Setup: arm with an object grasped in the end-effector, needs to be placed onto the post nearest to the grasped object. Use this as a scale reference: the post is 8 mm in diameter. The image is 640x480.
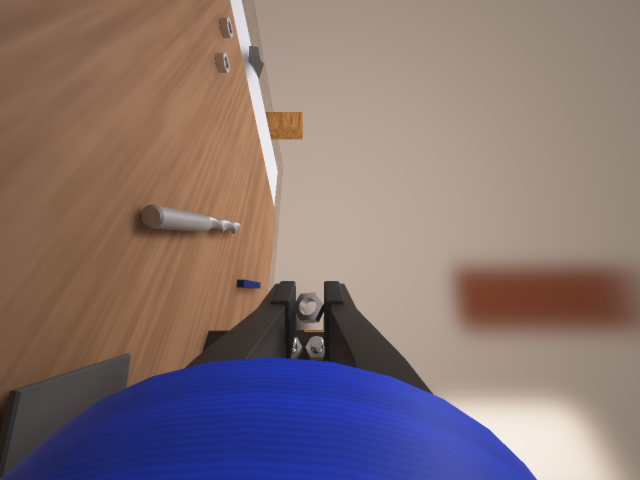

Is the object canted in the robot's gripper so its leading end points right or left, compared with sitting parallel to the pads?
Right
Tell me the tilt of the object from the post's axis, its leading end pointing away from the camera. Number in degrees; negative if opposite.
+11.9
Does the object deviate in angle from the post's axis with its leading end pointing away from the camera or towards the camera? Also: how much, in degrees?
11.9° away
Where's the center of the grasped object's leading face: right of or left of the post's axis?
Left
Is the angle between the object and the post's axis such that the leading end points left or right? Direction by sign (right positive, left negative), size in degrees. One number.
+15.5
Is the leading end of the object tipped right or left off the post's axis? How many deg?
15.5° right
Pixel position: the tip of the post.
(316, 341)
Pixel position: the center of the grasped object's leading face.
(311, 309)
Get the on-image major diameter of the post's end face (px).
12
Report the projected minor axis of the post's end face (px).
12
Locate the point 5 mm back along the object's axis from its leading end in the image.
(308, 307)
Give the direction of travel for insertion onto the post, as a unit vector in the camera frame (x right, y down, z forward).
[0.00, 0.68, 0.73]
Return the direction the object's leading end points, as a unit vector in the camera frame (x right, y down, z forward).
[0.26, 0.49, 0.83]
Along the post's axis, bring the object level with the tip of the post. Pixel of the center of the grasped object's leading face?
(313, 344)
